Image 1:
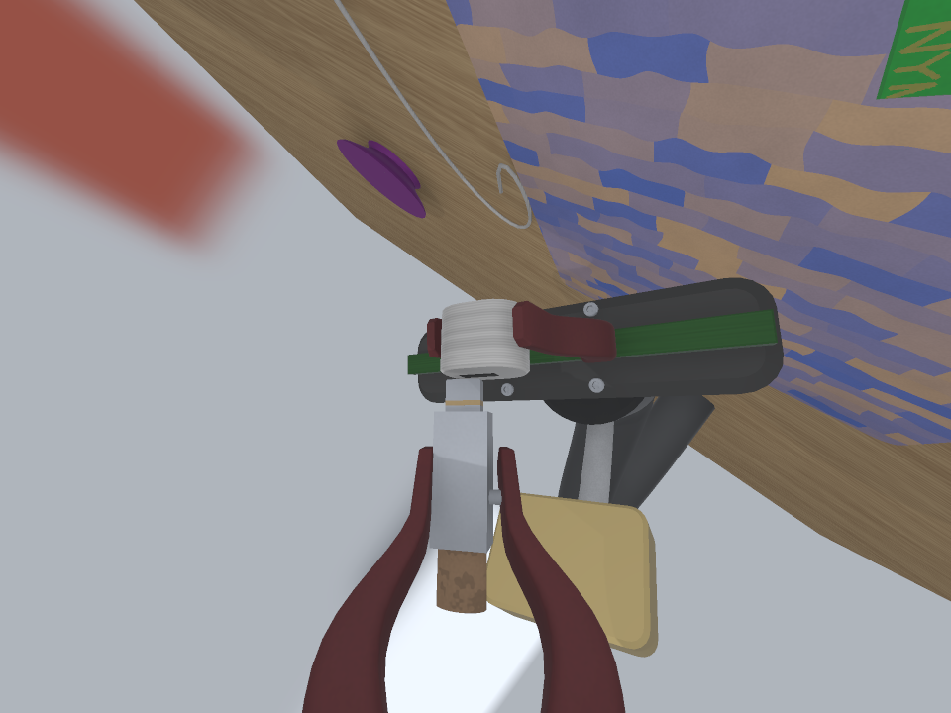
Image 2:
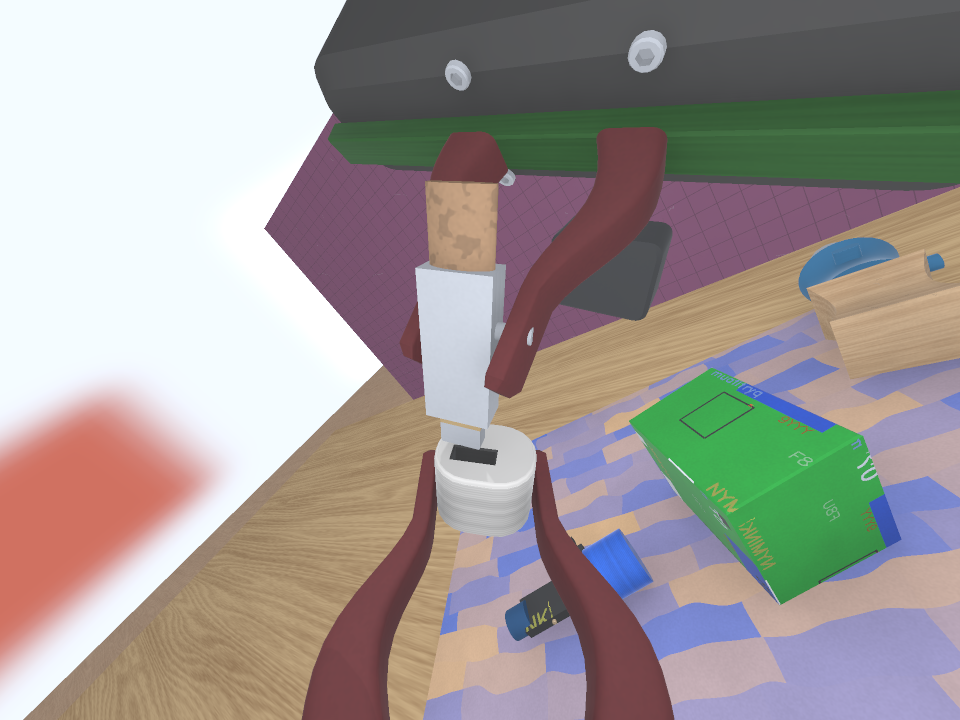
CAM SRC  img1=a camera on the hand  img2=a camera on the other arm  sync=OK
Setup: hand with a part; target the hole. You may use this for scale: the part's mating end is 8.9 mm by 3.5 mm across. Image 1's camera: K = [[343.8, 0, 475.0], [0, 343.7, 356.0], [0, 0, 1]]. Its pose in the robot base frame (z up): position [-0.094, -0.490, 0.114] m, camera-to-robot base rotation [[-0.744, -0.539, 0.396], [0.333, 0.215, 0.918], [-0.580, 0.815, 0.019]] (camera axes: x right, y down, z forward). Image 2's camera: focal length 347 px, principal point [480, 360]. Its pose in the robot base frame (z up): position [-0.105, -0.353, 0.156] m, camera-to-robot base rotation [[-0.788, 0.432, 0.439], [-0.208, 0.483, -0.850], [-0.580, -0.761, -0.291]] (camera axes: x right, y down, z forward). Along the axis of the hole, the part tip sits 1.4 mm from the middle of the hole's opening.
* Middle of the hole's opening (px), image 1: [479, 375]
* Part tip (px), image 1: [464, 380]
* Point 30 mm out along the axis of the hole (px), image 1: [478, 499]
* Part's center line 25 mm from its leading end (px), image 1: [463, 484]
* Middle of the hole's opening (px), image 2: [474, 454]
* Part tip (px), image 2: [463, 440]
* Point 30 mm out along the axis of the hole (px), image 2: [475, 327]
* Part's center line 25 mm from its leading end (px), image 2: [462, 338]
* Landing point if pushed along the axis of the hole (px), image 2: [463, 444]
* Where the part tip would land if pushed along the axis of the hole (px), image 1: [464, 375]
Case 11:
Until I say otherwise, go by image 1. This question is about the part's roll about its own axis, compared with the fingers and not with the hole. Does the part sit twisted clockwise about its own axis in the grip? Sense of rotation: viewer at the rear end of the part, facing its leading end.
No
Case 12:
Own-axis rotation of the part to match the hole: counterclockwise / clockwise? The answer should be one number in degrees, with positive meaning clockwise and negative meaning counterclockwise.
-9
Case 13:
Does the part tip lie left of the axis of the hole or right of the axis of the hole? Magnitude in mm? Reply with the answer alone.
3.7 mm left
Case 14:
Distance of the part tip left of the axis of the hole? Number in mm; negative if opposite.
3.7
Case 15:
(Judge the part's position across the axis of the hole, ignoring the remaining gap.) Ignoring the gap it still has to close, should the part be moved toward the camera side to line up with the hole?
No
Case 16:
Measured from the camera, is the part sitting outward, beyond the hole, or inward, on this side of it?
Inward
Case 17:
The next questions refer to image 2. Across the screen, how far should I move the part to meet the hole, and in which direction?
2.4 mm to the right
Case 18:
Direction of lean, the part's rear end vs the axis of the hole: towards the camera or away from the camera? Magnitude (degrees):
0°
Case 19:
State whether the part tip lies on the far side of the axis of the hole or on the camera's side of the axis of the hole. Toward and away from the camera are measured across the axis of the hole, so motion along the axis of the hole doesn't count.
Far side
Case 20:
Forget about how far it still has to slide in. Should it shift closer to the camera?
Yes
